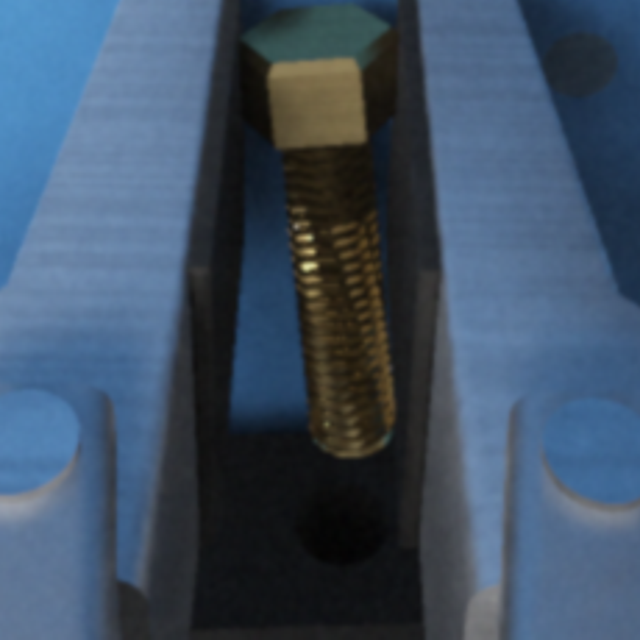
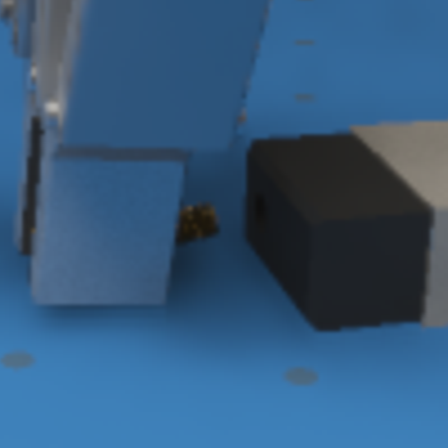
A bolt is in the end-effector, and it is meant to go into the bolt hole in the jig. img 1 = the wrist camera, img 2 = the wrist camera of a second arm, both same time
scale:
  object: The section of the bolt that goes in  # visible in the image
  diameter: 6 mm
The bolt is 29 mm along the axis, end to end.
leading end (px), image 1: (353, 427)
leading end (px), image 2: (212, 219)
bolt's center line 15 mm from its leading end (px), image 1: (334, 233)
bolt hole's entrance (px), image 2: (260, 212)
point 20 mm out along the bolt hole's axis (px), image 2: (140, 223)
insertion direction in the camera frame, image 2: [0.97, -0.10, 0.23]
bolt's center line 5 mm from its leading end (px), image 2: (183, 226)

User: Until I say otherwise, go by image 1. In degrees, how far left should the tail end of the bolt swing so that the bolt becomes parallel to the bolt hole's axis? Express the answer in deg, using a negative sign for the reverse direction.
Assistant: -3

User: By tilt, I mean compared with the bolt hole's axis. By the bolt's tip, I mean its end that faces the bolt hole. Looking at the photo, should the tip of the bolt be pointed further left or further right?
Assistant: It should be pointed further left.
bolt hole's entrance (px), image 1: (342, 523)
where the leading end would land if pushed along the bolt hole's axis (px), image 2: (258, 215)
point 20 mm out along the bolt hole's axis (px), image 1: (334, 295)
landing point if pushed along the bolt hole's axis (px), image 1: (355, 511)

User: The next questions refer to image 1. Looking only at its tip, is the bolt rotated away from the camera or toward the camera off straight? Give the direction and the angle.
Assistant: Toward the camera, 7°

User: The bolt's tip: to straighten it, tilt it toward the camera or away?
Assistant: Away, by 7°.

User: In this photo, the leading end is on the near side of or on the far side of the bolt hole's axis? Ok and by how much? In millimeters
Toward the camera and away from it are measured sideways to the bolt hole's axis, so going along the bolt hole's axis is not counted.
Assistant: far side, 1 mm

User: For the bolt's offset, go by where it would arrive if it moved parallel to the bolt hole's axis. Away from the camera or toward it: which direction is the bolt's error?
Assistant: Away from the camera.

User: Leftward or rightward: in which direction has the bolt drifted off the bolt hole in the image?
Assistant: Rightward
